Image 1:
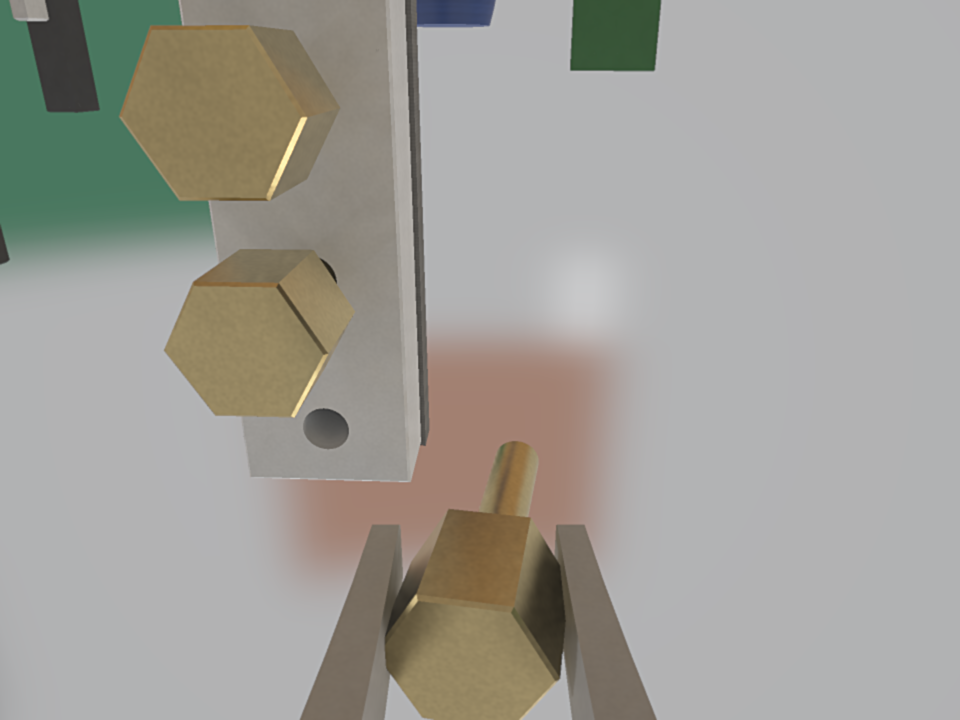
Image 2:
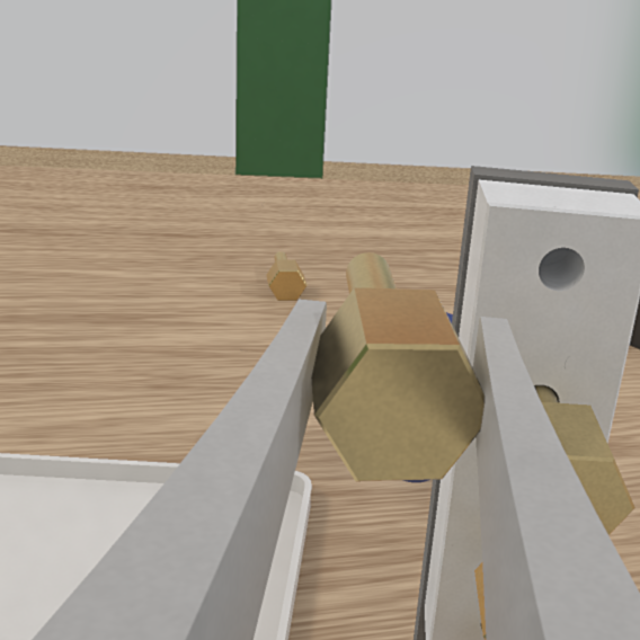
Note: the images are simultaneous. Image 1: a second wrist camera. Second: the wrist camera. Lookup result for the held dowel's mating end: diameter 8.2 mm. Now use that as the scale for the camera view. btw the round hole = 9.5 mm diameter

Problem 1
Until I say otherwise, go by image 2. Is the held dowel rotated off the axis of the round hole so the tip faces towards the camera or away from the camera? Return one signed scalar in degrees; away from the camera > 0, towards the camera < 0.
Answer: -2.5
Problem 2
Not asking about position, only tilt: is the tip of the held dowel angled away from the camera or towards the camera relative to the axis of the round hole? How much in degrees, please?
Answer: Towards, 2.5°
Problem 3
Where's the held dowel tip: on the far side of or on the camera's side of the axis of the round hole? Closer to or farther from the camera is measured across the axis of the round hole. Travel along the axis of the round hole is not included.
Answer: Camera's side
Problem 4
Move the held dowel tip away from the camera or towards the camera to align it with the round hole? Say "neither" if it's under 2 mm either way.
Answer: Away
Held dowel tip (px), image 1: (517, 459)
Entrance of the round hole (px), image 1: (325, 429)
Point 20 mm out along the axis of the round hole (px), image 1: (298, 483)
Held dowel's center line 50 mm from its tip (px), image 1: (465, 664)
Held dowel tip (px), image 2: (367, 272)
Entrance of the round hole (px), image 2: (561, 269)
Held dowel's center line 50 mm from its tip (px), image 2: (406, 414)
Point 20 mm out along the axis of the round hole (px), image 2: (583, 309)
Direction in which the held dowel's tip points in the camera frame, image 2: [-0.20, -0.39, 0.90]
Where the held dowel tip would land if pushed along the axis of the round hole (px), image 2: (369, 254)
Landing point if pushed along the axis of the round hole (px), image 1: (517, 433)
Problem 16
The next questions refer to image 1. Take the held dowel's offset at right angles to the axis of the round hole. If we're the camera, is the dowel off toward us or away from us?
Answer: toward us
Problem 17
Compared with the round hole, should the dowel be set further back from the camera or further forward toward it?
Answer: Further back
